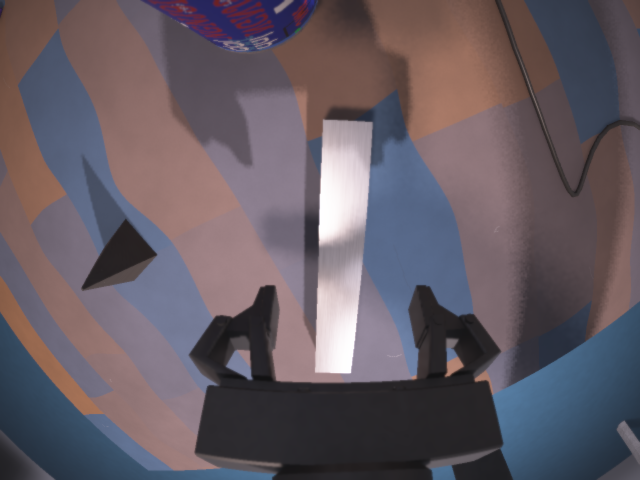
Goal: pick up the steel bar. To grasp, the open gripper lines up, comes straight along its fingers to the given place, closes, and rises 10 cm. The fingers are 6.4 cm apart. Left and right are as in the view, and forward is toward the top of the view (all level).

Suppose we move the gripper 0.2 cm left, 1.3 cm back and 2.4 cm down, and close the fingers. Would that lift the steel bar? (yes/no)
no

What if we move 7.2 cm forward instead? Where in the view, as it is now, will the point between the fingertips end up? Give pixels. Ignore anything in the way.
(350, 140)

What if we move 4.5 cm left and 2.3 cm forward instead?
(246, 253)

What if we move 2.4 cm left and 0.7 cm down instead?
(295, 290)
